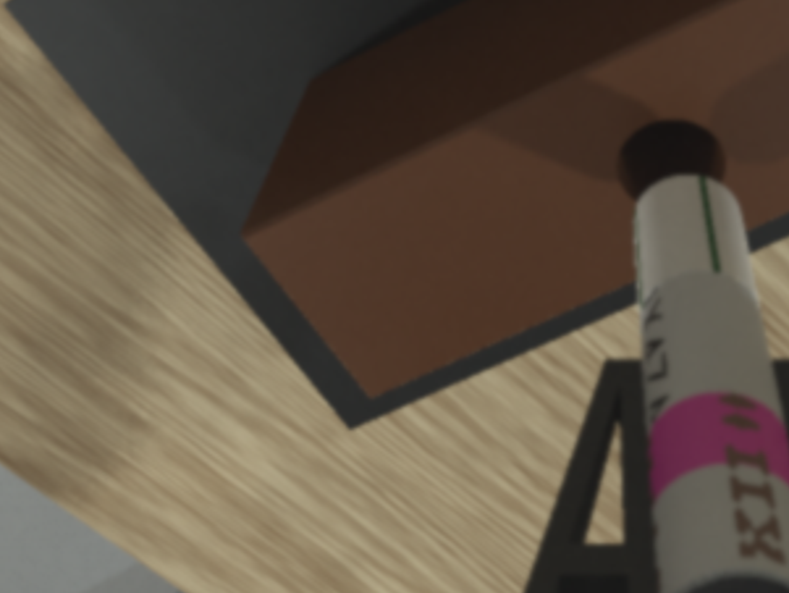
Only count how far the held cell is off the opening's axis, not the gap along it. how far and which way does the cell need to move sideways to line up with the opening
1.1 mm left

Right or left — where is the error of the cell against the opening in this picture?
Right

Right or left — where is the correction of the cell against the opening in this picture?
Left
